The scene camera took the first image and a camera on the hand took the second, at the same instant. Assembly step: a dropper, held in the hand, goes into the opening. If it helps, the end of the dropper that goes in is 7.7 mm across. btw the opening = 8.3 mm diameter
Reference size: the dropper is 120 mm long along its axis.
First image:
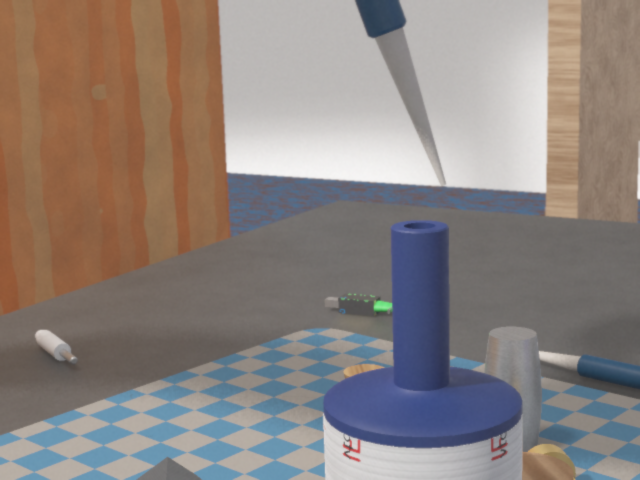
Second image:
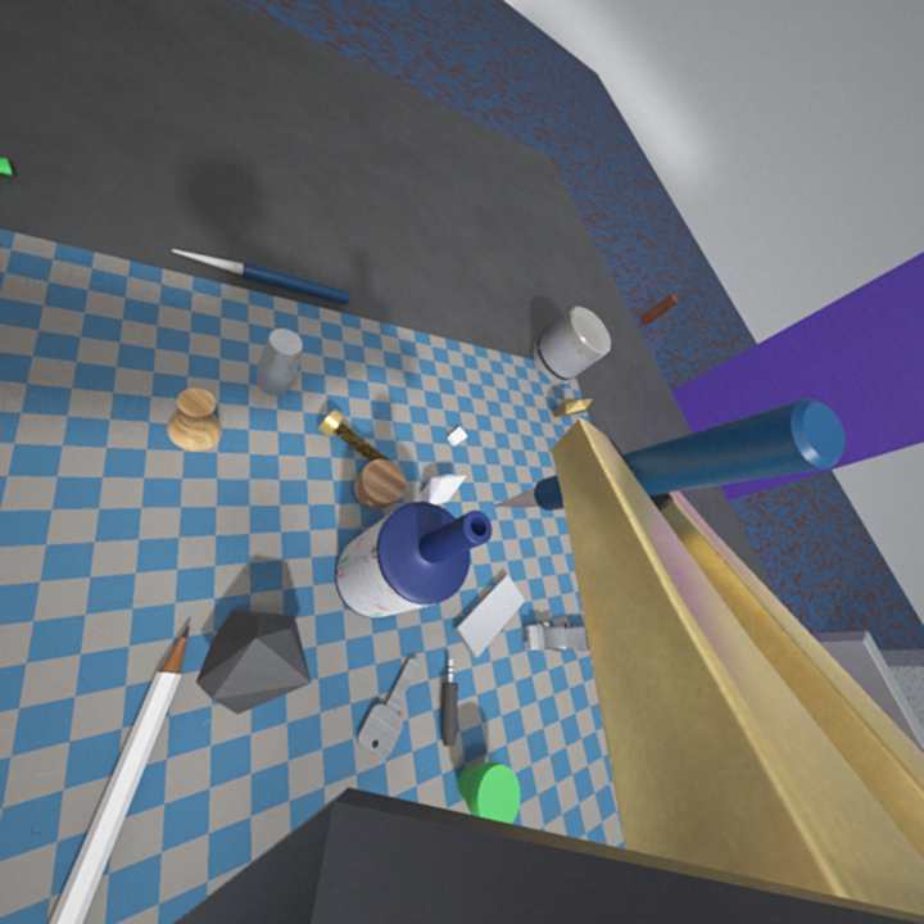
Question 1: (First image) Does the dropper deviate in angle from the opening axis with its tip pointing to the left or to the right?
Right

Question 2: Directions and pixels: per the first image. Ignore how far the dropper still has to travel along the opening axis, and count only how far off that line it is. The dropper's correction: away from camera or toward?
Toward the camera.

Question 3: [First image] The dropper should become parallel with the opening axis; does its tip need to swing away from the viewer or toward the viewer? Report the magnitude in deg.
Away, 0.3°

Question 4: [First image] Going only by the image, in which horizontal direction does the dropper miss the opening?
Rightward

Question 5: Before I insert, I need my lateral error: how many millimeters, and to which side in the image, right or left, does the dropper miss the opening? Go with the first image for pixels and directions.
6 mm, right
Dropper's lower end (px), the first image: (443, 185)
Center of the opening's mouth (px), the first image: (419, 225)
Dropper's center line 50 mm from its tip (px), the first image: (377, 1)
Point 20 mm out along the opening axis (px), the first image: (418, 149)
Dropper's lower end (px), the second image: (496, 506)
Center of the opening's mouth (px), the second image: (478, 526)
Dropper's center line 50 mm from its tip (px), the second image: (560, 491)
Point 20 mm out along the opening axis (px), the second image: (507, 513)
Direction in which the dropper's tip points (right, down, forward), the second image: [-0.32, 0.19, 0.93]
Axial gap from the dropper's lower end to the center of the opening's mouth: 1.0 cm
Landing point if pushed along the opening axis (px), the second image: (482, 513)
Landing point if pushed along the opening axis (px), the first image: (444, 223)
